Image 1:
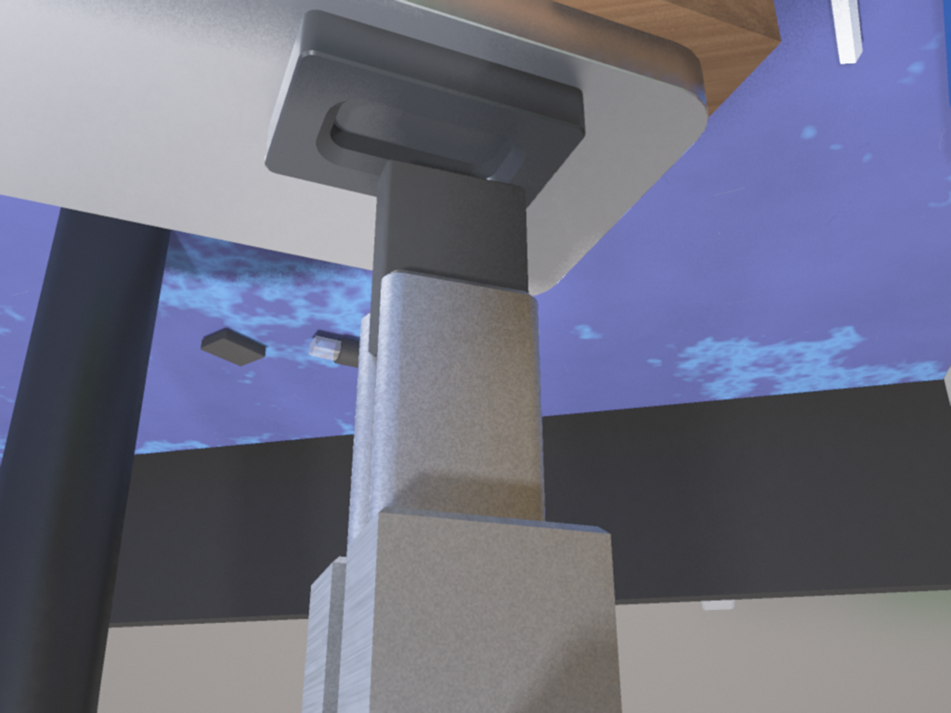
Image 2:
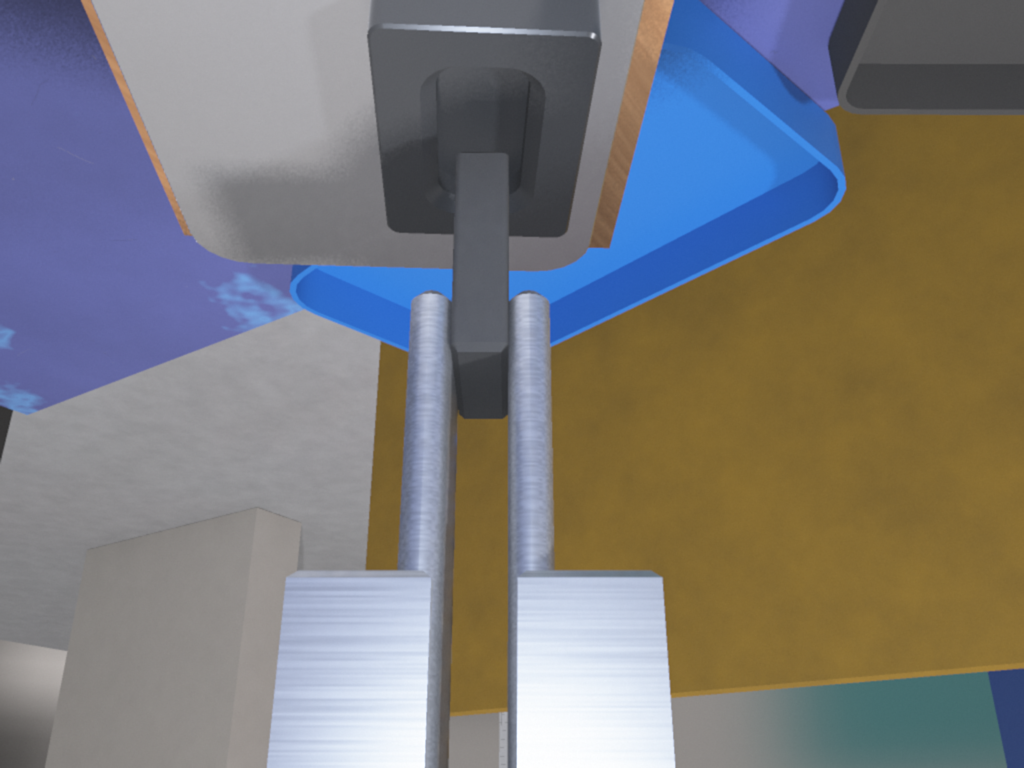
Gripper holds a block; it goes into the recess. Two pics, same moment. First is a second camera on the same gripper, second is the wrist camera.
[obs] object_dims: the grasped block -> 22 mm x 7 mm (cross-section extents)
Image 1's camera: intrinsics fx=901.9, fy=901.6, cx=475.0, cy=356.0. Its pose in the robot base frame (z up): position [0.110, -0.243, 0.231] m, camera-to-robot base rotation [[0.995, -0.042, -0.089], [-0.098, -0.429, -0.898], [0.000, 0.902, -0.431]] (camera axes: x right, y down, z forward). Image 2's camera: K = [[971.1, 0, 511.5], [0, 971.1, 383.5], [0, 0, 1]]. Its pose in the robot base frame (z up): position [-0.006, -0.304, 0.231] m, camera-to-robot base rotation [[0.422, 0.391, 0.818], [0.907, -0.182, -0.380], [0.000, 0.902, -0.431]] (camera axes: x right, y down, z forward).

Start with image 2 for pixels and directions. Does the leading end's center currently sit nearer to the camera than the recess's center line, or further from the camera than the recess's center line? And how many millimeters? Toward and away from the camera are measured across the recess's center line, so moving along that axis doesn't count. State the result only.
4.9 mm further

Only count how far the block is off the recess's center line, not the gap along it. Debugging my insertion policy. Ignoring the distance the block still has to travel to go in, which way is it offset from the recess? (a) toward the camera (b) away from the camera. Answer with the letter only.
b

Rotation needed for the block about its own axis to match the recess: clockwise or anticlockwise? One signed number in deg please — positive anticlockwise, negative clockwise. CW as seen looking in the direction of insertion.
-3.1

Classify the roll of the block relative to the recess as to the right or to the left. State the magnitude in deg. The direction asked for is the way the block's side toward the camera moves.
3.1° left
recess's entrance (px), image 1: (421, 152)
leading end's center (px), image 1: (452, 182)
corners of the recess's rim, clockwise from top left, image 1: (345, 103), (518, 150), (487, 194), (324, 154)
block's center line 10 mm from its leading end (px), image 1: (451, 237)
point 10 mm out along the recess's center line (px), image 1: (419, 205)
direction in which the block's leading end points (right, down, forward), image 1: [0.00, -0.90, 0.43]
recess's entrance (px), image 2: (481, 148)
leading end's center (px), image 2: (484, 197)
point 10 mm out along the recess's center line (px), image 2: (480, 207)
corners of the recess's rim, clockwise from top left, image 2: (434, 76), (532, 80), (519, 207), (438, 205)
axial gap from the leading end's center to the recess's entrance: 4.8 mm
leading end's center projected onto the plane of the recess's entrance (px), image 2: (484, 170)
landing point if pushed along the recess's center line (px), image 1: (452, 157)
